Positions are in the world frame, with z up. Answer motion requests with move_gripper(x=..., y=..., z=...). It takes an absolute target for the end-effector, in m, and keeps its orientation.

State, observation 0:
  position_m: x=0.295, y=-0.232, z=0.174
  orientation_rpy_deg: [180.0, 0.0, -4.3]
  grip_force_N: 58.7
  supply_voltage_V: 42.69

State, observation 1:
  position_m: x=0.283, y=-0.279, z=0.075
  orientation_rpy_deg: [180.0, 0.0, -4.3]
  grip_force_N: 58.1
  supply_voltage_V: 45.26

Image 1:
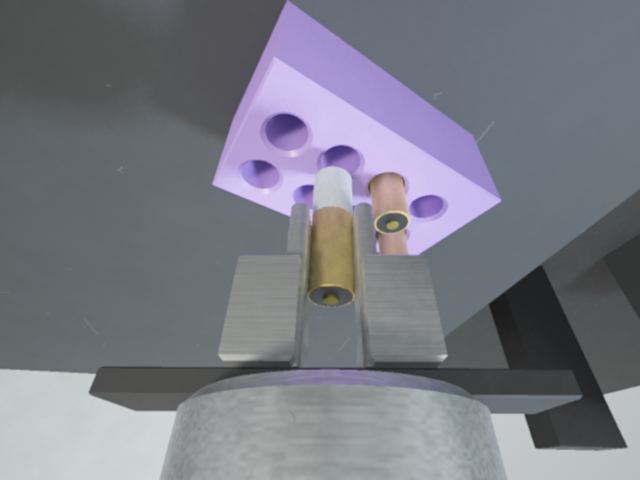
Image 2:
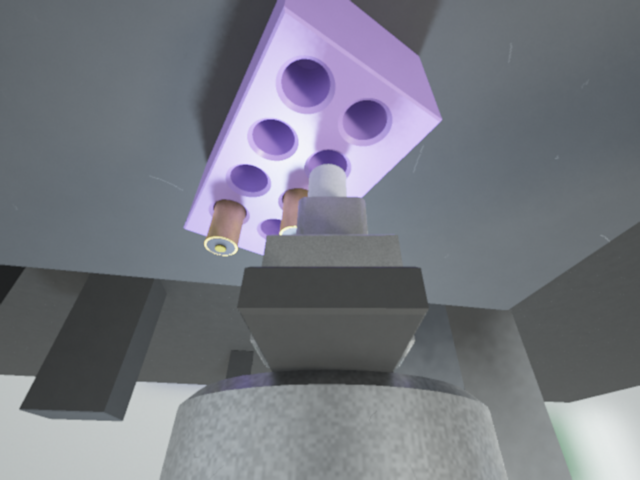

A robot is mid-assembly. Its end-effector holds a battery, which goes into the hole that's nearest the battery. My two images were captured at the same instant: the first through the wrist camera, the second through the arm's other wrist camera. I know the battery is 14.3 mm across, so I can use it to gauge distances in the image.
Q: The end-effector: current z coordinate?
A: 0.075 m
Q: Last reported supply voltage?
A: 45.26 V
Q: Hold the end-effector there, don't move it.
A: move_gripper(x=0.283, y=-0.279, z=0.075)
